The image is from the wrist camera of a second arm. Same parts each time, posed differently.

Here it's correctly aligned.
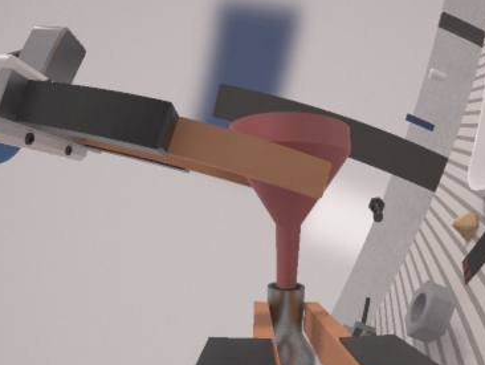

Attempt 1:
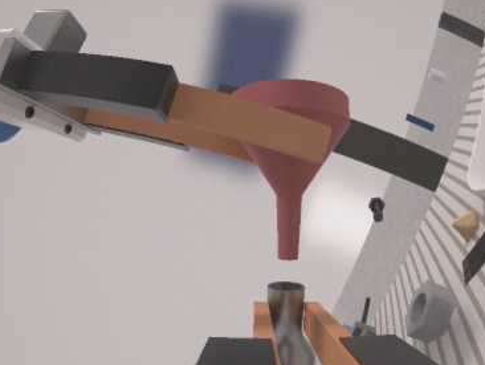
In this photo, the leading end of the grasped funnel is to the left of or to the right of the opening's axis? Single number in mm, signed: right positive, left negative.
0.3

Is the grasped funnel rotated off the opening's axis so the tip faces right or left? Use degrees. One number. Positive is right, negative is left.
1

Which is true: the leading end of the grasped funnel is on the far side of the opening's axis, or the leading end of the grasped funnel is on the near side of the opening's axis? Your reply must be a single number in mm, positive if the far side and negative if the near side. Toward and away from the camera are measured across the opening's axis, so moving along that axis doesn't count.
-0.9
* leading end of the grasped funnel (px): (288, 258)
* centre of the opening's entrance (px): (286, 286)
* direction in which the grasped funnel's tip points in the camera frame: [-0.01, 0.99, 0.16]

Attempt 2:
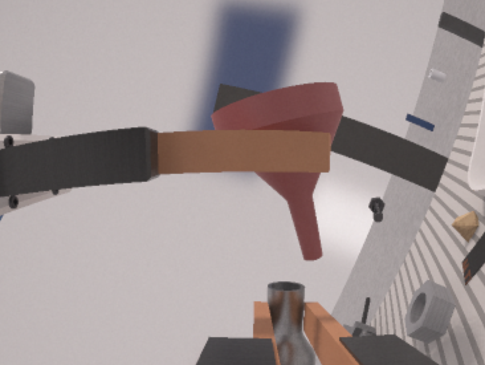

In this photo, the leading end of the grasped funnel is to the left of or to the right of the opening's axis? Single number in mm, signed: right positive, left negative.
10.6

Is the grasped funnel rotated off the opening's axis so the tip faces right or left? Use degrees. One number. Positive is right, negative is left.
15

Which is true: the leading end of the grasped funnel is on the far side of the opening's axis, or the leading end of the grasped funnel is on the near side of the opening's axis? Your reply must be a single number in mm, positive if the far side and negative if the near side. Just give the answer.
2.5
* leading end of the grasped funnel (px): (313, 256)
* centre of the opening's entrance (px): (286, 286)
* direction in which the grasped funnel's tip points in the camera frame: [0.26, 0.91, 0.33]
